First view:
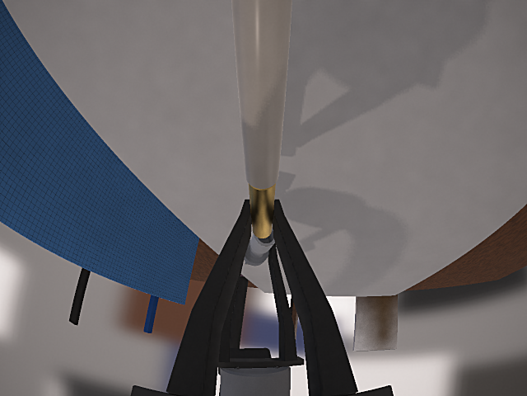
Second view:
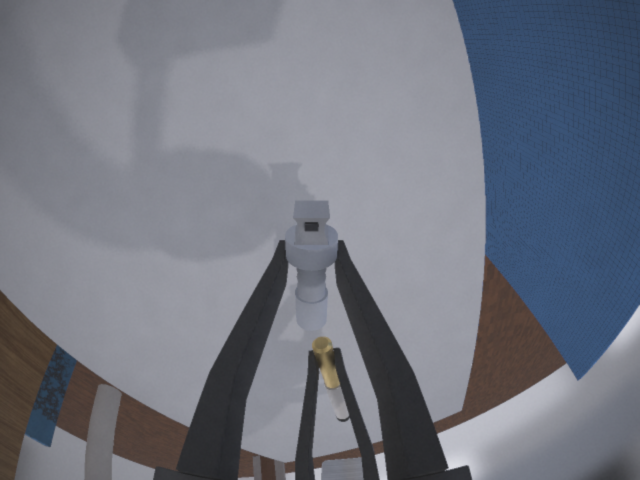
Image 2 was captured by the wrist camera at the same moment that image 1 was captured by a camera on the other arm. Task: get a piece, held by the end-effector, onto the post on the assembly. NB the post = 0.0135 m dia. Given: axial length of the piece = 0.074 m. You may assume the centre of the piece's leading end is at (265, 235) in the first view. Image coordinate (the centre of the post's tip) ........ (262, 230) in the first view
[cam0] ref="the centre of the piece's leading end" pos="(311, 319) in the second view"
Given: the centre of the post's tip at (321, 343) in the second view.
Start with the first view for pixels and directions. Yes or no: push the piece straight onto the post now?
No. Swing the piece's rear end 10 degrees to the right and 4 degrees toward the viewer, pivoting on its leading end. Move the piece 3 mm to the left and 5 mm toward the viewer. Then guide it straight on.
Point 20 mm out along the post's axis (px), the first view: (262, 241)
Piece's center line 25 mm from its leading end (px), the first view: (260, 244)
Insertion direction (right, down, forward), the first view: [0.00, -0.50, -0.87]
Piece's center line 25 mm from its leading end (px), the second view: (311, 289)
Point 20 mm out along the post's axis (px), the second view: (316, 325)
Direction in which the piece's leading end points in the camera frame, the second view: [-0.02, 0.82, 0.57]
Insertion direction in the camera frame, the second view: [0.16, 0.77, 0.62]
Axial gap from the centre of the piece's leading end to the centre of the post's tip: 20 mm
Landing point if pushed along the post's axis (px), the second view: (316, 337)
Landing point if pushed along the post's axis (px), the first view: (266, 224)

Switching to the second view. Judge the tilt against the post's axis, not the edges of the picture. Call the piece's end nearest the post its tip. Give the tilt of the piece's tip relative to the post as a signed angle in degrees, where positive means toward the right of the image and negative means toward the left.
-11°

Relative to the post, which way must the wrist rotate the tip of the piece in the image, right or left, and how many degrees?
Right, 11 degrees
